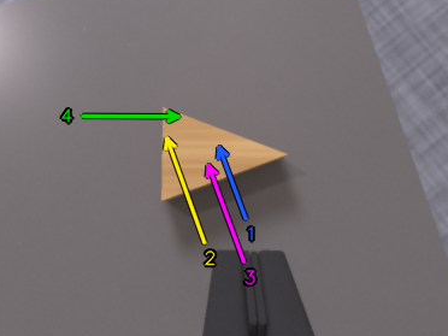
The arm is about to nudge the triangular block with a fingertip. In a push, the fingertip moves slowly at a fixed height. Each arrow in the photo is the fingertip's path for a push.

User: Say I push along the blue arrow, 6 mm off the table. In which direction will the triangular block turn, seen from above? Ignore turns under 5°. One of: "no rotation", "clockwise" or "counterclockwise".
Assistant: counterclockwise

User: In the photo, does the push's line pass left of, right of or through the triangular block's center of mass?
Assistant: Right of it

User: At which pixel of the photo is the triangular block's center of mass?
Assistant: (204, 155)

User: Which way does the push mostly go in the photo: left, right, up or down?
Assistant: up
